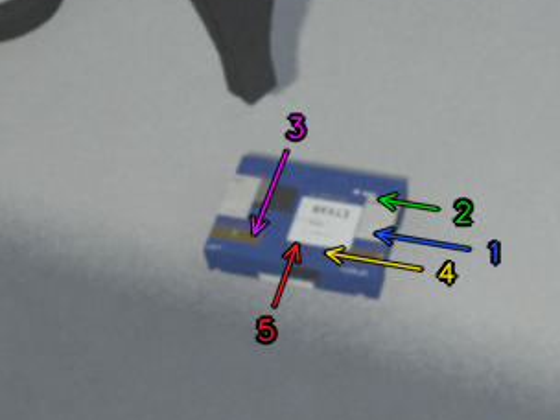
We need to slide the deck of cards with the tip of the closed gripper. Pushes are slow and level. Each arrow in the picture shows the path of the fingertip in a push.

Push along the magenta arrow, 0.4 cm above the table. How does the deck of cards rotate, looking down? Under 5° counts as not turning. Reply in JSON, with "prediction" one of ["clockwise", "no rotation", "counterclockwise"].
{"prediction": "counterclockwise"}
